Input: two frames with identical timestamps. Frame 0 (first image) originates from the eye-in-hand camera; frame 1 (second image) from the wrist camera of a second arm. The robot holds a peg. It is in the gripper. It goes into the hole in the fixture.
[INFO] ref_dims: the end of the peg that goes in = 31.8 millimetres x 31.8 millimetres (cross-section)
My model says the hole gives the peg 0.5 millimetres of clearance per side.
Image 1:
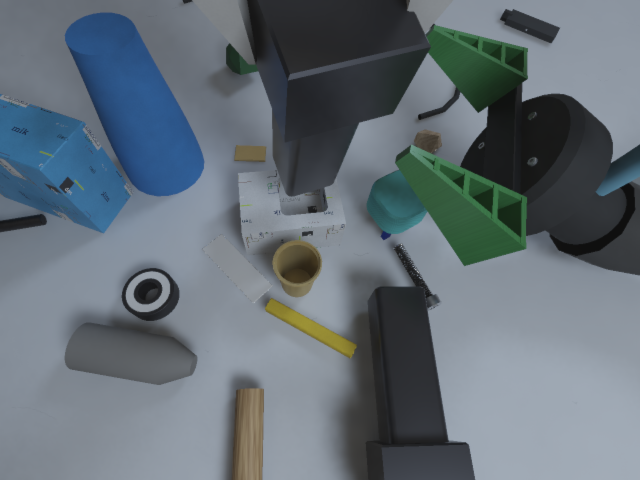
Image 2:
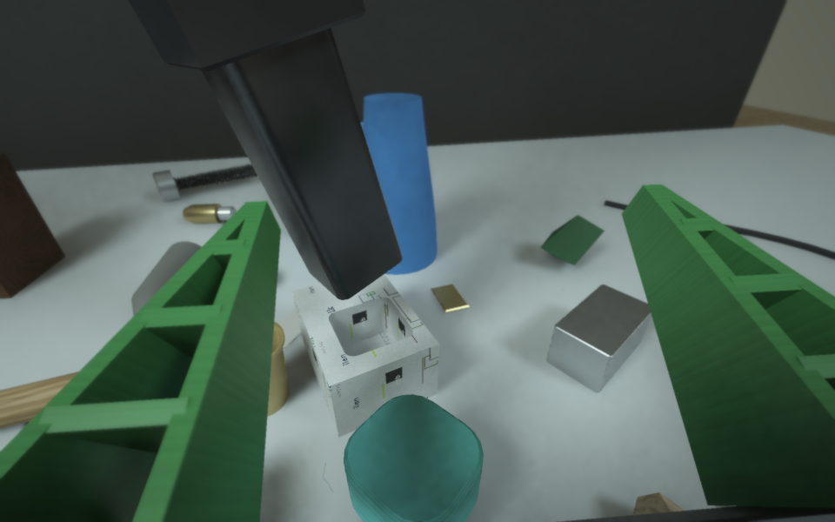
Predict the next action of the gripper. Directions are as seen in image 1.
Tilt the peg's upper end 3.5 degrees left and 13.8 degrees away from the camera, pivoting on its leading end. Twist it 12.3 degrees clockwise, as seen from its upper end. Move the peg 4 mm away from the camera. Then slide it straight in.

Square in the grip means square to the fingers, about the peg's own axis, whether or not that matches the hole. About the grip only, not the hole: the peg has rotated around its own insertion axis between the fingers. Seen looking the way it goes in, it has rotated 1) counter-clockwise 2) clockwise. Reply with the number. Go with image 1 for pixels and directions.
1

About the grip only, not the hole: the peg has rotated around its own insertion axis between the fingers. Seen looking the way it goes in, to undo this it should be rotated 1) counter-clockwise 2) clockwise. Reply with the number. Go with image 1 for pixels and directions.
2
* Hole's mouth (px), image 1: [302, 193]
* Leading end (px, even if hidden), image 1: [303, 168]
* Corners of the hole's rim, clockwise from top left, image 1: [276, 177], [321, 173], [328, 211], [281, 216]
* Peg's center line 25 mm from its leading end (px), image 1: [307, 149]
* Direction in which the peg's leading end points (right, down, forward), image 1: [-0.12, 0.22, 0.97]
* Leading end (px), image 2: [355, 266]
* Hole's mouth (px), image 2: [369, 324]
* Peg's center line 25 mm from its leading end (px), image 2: [335, 217]
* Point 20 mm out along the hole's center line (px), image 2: [366, 290]
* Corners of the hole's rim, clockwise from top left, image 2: [326, 314], [387, 295], [416, 334], [347, 359]
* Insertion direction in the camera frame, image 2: [0.00, 0.85, 0.53]
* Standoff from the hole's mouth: 34 mm
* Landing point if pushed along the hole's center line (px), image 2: [362, 326]
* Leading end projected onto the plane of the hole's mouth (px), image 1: [302, 198]
